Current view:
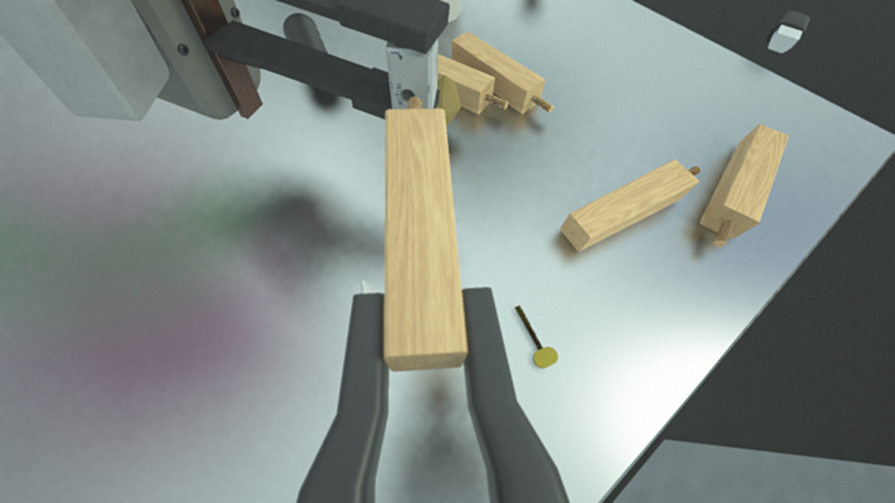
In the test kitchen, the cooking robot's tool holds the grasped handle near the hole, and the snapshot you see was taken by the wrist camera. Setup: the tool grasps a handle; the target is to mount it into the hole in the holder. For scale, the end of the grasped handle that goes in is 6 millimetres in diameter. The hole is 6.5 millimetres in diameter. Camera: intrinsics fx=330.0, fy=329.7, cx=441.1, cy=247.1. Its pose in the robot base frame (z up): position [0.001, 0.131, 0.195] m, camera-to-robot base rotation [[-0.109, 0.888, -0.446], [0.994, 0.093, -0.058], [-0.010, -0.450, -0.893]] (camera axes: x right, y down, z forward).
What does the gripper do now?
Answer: Swing the handle's tail end 10° to the left and 3° further from the camera, pivoting on its tip. Shift the handle 4 mm to the left and 1 mm nearer to the camera. Then slide it straight in.

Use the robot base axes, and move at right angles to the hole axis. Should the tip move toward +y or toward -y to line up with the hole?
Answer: -y

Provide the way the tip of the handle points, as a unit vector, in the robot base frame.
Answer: [-0.98, -0.18, -0.06]

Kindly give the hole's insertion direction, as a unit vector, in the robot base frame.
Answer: [-1.00, 0.00, -0.06]
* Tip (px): [414, 102]
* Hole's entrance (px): [407, 96]
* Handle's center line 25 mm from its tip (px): [416, 144]
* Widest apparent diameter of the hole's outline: 16 px
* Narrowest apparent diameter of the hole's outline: 13 px
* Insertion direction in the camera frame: [0.11, -0.86, 0.50]
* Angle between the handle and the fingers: 0°
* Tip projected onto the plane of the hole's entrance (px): [415, 101]
